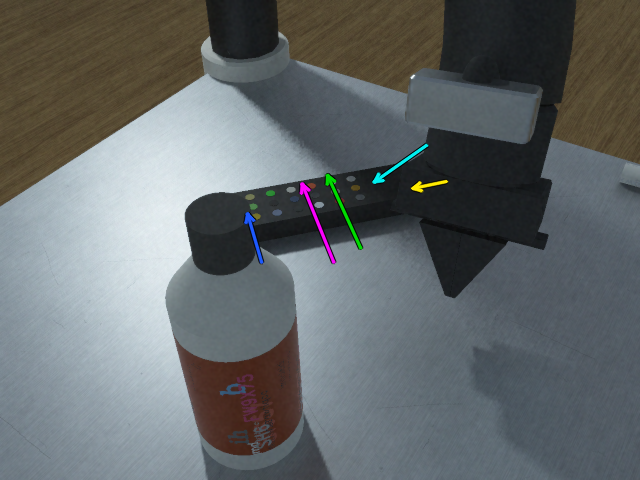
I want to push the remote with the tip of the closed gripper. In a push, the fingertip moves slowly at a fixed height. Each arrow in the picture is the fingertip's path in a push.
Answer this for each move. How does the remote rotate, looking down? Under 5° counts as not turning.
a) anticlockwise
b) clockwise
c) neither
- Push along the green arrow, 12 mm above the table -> a
